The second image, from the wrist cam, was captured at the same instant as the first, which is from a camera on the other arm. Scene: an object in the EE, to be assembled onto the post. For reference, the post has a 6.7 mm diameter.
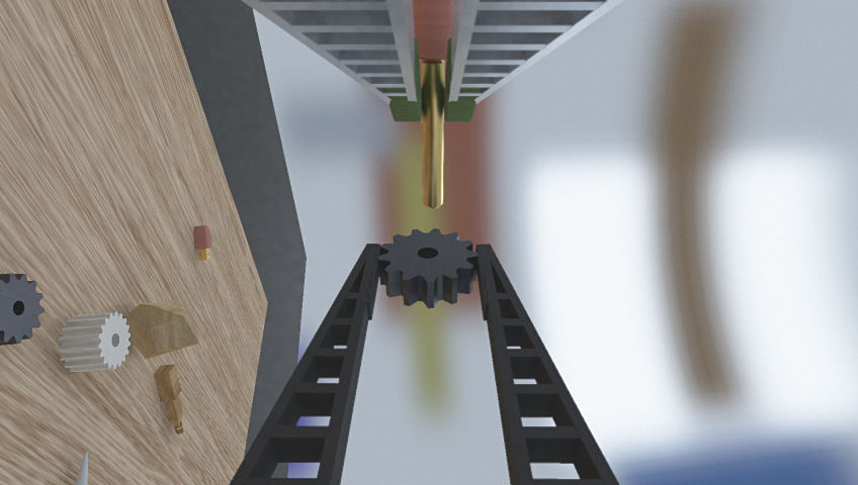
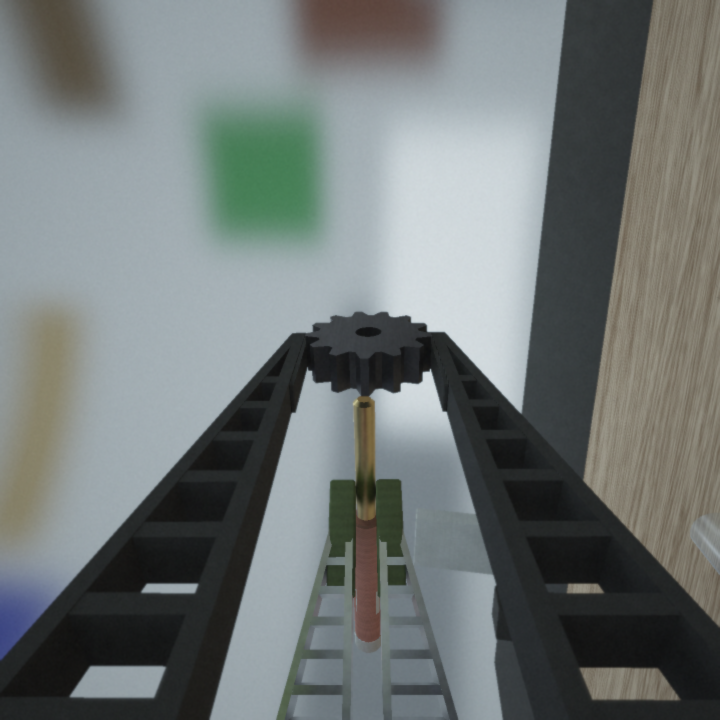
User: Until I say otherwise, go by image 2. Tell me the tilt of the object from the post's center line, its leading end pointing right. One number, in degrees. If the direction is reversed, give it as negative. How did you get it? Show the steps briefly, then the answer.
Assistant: Leading end at (369, 366)
10 mm back along its center line: (368, 332)
If it were straight, that would be at (368, 332)
The difference has a component of 0.2 px left
At about 3.73 px/mm, that's 0.2 / 3.73 = 0.1 mm
Its tail end leans asin(0.1 / 10) = 1° that way, so its leading end points right
Answer: +1

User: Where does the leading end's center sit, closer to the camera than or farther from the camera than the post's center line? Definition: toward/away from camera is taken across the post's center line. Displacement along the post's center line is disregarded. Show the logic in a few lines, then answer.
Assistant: Image 2: leading end at (369, 366), post at (364, 398)
Image 1: leading end at (427, 252), post at (432, 205)
Let g be the gap along the axis, d the offset away from image 2's camera, and s the offset to the right in image 2
s ≈ 1.6 mm
In image 2 it looks 8.9 mm out along the axis: 0.87 g + 0.5 d = 8.9
In image 1 it looks 15.8 mm out along the axis: 0.89 g - 0.46 d = 15.8
Solving: g = 14.2 mm, d = -6.9 mm
Answer: closer

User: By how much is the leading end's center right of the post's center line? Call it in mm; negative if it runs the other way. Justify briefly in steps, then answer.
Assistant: Leading end at (369, 366), post at (364, 398)
Gap along the axis ≈ 14.2 mm
Pushed straight on, it lands at (369, 410)
Its miss has a component of 5.4 px right
Scale that way ≈ 3.37 px/mm
Offset = 5.4 / 3.37 = 1.6 mm
Answer: +1.6

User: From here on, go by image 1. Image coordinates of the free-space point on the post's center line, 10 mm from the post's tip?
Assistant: (432, 231)

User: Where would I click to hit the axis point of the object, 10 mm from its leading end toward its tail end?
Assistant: (428, 276)

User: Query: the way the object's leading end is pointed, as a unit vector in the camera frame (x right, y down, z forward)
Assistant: [-0.01, -0.85, -0.53]

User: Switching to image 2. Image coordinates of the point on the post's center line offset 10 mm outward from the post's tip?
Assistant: (363, 369)

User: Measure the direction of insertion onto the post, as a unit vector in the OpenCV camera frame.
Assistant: [0.02, 0.91, 0.42]

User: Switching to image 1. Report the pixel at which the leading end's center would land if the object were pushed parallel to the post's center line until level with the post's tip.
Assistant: (427, 215)

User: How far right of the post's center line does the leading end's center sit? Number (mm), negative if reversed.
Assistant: -1.7

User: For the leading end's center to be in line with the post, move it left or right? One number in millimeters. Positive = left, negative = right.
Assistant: -1.7
